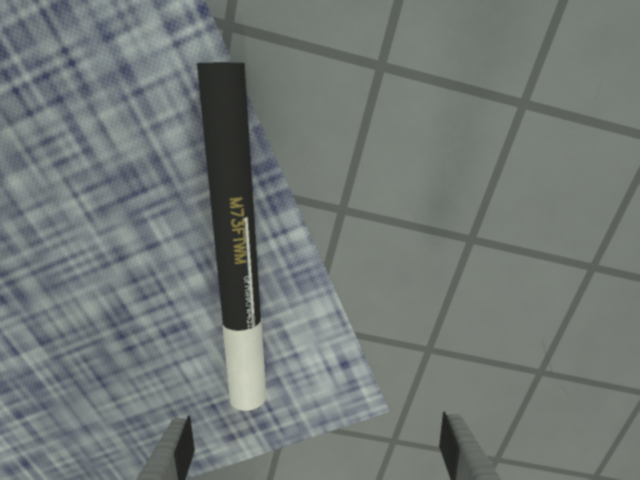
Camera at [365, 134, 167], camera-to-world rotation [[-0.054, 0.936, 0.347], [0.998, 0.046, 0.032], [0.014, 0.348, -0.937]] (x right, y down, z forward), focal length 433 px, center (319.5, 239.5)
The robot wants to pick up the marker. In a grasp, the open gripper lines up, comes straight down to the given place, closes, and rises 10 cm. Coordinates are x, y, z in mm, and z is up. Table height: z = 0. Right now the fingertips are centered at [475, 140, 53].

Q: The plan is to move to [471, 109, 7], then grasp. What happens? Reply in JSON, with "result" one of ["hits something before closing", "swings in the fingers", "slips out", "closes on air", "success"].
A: {"result": "success"}
